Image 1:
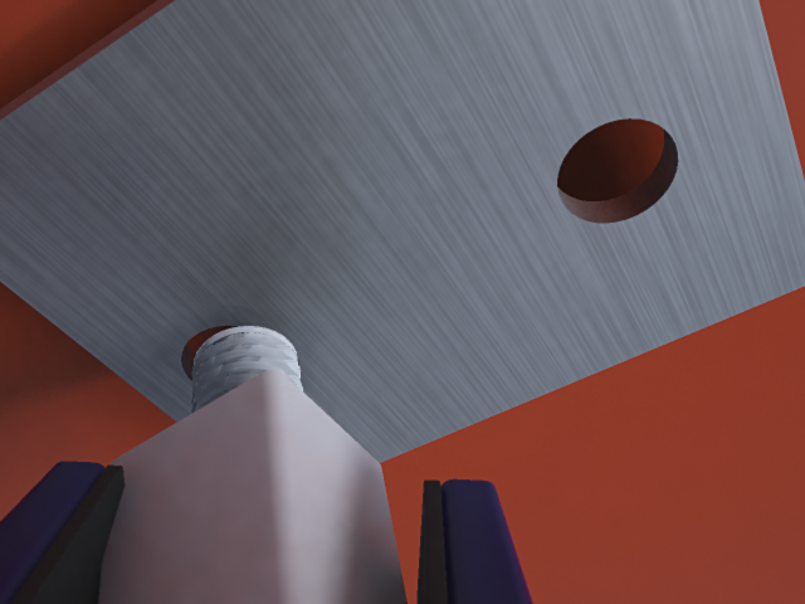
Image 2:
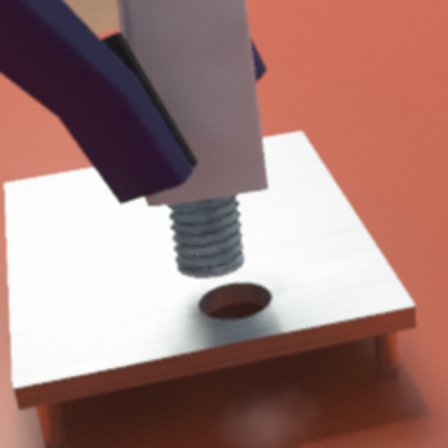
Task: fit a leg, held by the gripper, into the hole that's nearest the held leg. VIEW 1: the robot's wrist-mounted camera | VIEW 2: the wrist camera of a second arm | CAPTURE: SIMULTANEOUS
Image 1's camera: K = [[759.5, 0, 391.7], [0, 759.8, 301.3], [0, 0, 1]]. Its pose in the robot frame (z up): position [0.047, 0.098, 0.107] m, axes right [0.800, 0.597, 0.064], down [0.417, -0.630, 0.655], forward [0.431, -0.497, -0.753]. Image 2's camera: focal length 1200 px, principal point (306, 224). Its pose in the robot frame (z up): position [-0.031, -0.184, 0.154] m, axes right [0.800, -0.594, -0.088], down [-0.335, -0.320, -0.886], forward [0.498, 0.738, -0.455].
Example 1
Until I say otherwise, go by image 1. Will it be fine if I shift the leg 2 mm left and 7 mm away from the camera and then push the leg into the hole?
Not yet. Tilt the leg's back end 7° left and 3° away from the camera, pivoting on its tip. Then make that move, and push it straight in.
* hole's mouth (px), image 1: (233, 363)
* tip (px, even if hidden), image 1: (246, 363)
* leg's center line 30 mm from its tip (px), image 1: (256, 534)
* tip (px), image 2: (210, 266)
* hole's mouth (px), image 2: (235, 300)
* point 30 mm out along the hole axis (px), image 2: (218, 178)
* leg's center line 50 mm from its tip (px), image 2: (184, 44)
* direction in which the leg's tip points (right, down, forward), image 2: [0.08, 0.94, 0.34]
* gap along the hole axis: 6 mm
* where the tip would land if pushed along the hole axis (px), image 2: (214, 290)
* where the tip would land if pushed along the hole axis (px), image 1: (249, 334)
